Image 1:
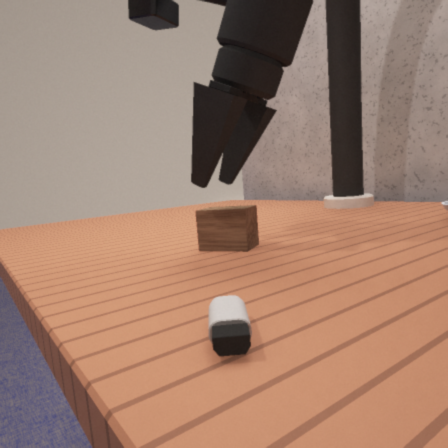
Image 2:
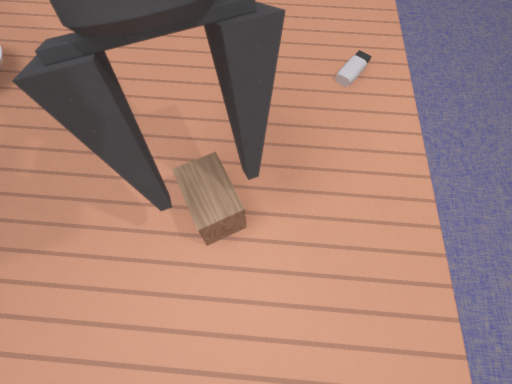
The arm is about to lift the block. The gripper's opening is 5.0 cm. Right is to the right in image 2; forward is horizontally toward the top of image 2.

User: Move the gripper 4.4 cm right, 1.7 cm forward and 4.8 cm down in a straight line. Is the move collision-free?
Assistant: No.
